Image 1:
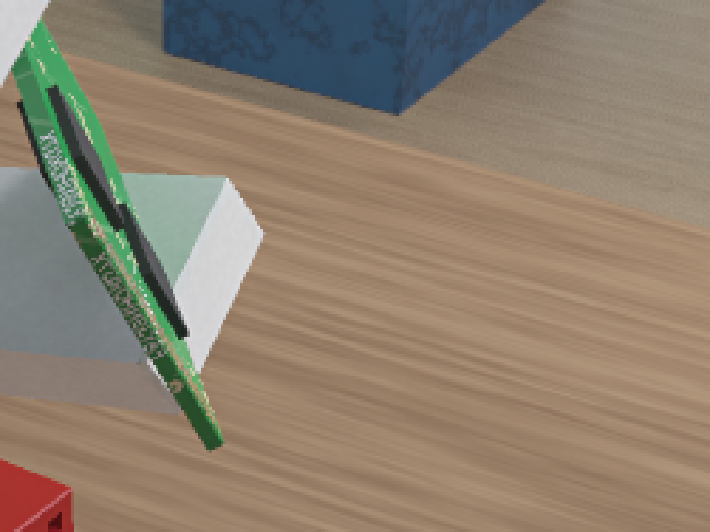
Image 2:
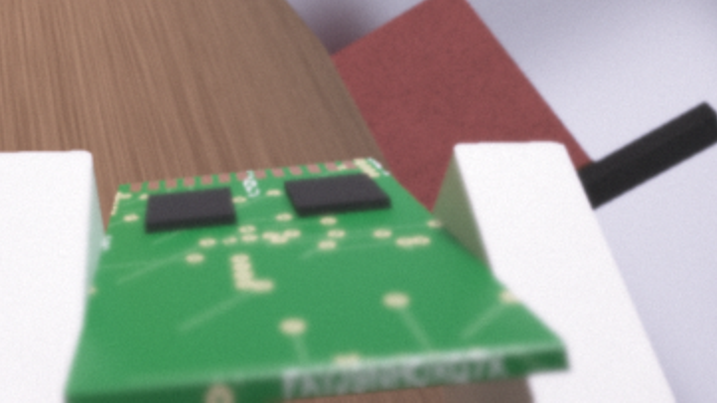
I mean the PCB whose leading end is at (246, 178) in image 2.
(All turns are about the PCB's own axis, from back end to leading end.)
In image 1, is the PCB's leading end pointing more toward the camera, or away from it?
Toward
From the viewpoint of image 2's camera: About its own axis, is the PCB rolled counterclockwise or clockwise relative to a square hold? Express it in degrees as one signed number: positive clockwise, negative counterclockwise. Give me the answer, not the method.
-5
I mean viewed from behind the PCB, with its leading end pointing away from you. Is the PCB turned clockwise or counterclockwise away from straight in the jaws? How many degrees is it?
Counterclockwise, 5°
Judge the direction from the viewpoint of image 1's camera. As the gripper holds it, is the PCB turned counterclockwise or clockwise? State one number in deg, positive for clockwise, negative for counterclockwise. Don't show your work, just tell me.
5
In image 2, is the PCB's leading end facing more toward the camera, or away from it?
Away
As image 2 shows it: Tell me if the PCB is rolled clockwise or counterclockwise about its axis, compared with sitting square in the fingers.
Counterclockwise
